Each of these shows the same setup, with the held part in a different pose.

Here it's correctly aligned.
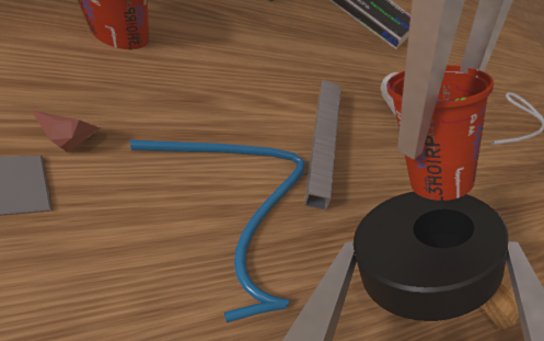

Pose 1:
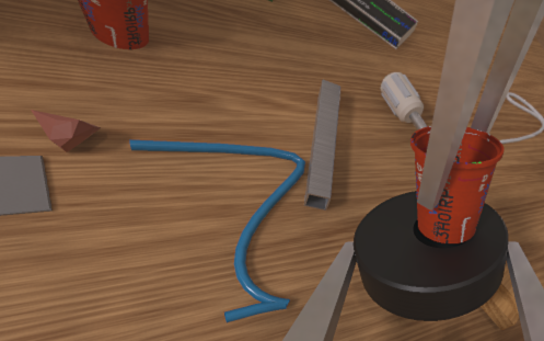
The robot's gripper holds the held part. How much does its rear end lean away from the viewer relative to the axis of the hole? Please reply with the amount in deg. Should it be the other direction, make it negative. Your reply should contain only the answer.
4

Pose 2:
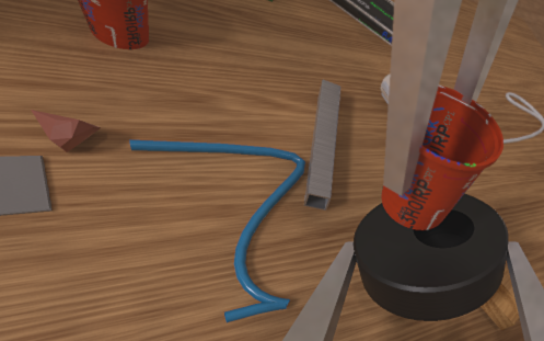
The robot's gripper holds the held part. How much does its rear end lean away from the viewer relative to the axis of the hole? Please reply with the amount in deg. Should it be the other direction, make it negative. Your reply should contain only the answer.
-14

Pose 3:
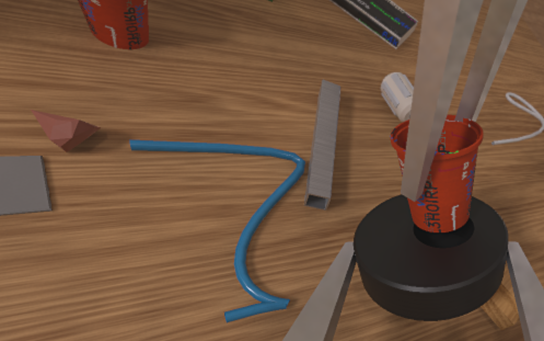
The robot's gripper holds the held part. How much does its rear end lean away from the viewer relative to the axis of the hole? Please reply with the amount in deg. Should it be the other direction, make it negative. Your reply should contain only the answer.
0

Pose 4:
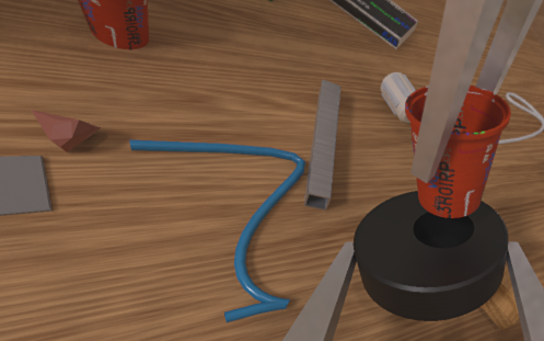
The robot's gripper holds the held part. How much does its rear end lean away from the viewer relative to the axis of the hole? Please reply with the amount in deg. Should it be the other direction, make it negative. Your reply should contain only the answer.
-5

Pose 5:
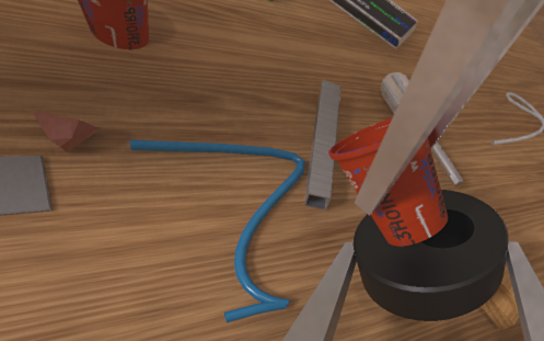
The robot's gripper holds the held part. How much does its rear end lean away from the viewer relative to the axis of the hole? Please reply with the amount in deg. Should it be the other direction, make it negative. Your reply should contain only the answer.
12

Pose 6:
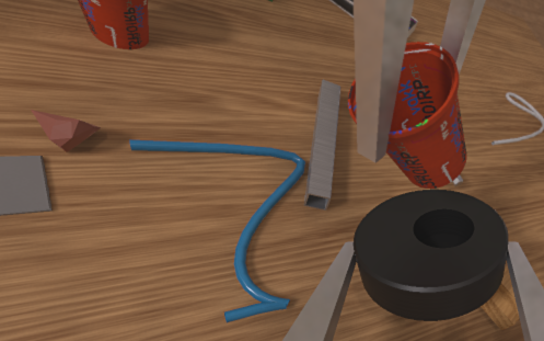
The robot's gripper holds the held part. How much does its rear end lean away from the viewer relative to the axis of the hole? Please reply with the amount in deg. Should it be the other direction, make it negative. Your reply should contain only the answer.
-25

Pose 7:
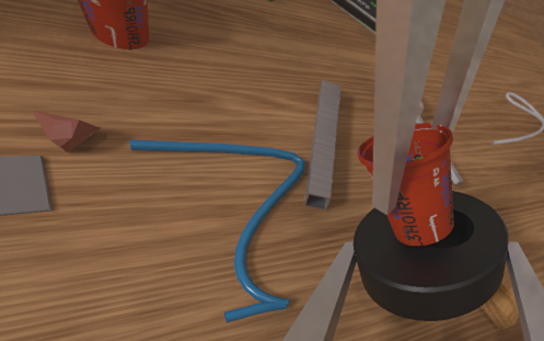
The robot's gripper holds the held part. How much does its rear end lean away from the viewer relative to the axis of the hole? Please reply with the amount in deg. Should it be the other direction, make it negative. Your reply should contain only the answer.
4
